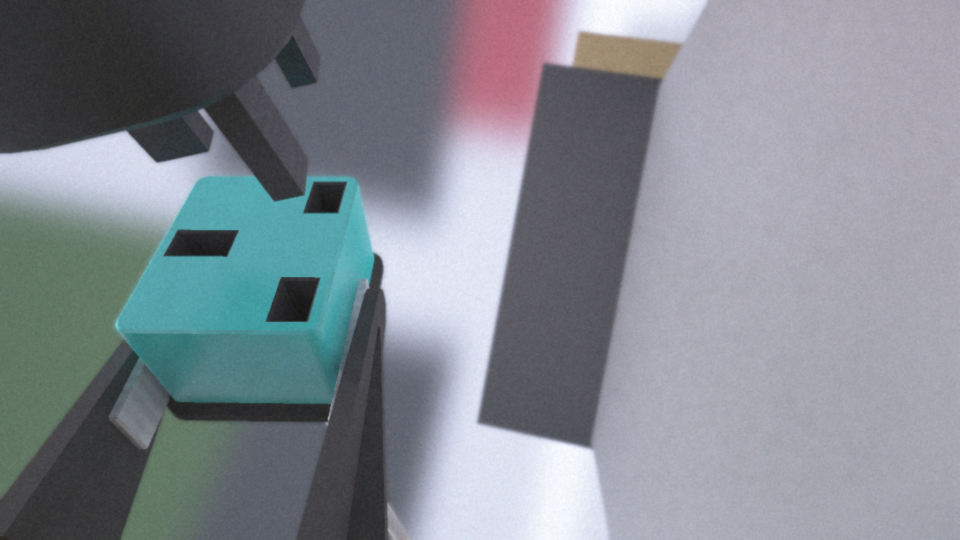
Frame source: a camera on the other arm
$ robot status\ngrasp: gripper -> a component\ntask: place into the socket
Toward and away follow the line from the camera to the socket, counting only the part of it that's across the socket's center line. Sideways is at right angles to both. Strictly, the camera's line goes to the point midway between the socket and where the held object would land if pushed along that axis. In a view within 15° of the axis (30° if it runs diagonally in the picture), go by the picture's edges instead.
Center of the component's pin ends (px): (237, 138)
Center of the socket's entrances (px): (250, 243)
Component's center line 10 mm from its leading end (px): (193, 80)
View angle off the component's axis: 57°
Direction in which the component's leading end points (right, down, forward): [0.19, 0.54, 0.82]
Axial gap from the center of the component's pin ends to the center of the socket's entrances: 15.6 mm
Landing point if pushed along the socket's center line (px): (269, 220)
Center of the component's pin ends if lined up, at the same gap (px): (213, 160)

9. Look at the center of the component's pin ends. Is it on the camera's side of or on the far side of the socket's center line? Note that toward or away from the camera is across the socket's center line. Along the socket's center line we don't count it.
Far side

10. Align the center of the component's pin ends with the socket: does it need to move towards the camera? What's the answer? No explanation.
Yes

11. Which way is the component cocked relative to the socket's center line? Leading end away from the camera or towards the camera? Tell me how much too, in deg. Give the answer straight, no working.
3° away

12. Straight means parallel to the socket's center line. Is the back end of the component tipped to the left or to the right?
left

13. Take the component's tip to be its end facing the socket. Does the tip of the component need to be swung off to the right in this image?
No.

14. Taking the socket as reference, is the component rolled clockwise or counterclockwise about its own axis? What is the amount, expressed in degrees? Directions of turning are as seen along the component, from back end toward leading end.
6° counterclockwise
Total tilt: 14°
